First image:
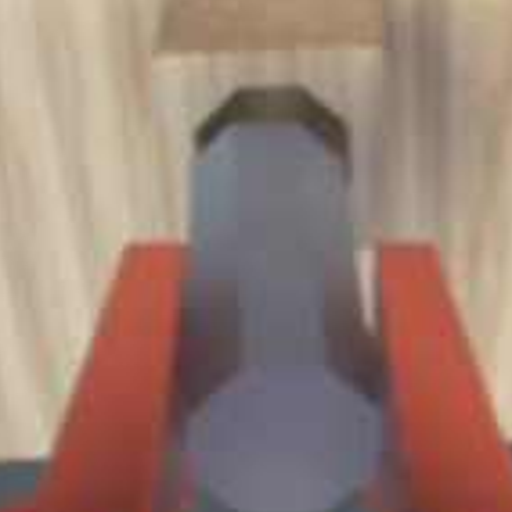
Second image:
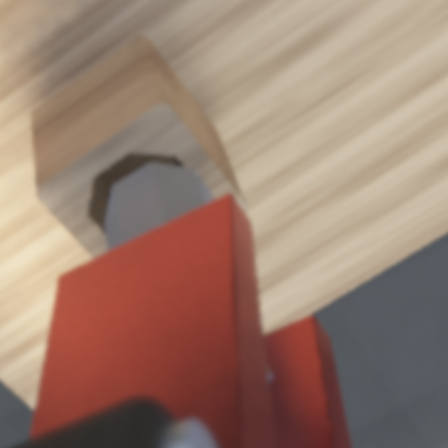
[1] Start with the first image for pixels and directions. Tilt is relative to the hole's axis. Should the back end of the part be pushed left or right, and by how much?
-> Left, 3°
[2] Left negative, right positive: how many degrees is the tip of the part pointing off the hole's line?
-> -3°
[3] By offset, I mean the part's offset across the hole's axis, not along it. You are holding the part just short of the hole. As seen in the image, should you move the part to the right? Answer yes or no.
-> Yes
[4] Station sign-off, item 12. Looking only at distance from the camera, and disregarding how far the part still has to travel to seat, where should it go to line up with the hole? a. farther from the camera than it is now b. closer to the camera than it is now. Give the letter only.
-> b
